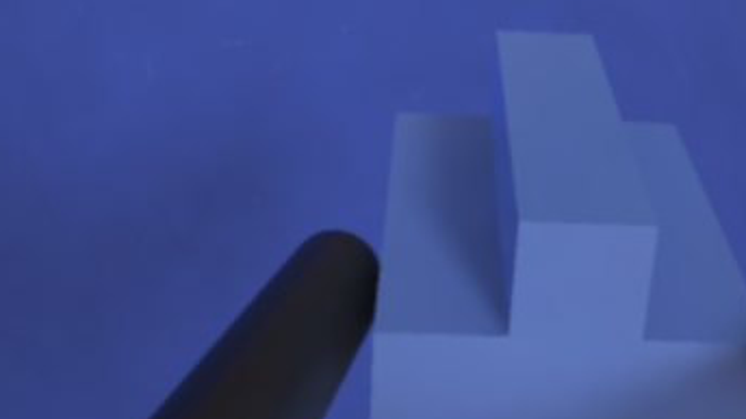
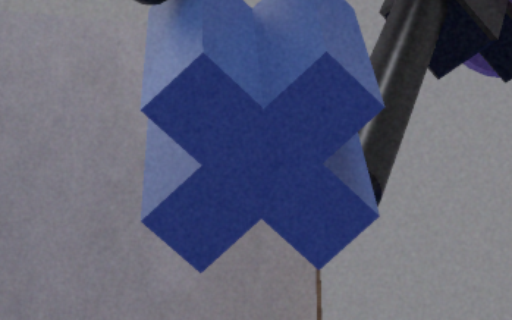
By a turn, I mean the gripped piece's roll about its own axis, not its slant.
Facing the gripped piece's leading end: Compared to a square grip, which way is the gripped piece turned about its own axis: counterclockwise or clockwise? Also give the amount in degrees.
3 degrees counterclockwise
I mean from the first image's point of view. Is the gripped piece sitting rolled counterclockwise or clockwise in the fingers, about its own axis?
clockwise
